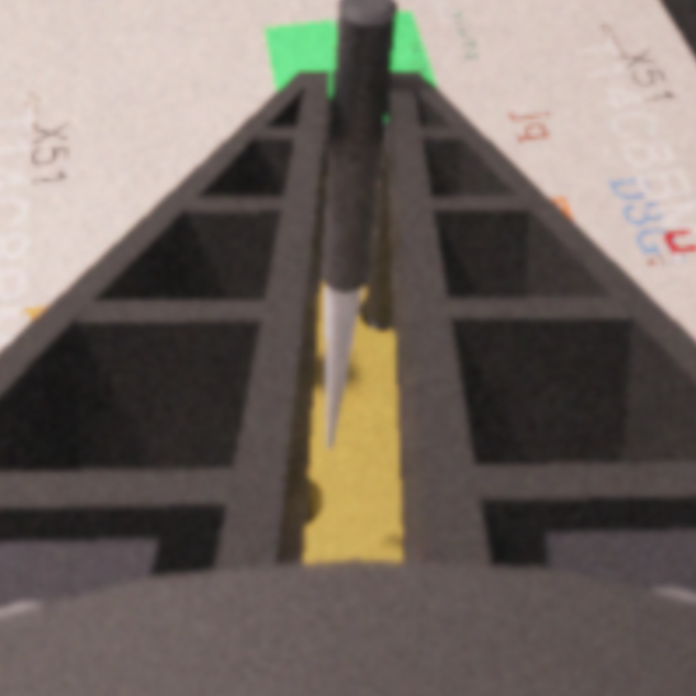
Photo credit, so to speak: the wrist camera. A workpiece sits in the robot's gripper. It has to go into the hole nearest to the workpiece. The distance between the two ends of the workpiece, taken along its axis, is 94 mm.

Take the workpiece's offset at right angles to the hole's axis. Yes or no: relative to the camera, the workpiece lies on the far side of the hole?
No
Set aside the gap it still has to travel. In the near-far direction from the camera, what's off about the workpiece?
It's too near the camera.
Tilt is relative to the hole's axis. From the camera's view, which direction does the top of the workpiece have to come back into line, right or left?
Left
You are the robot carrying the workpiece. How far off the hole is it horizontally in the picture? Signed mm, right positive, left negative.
+6.2 mm
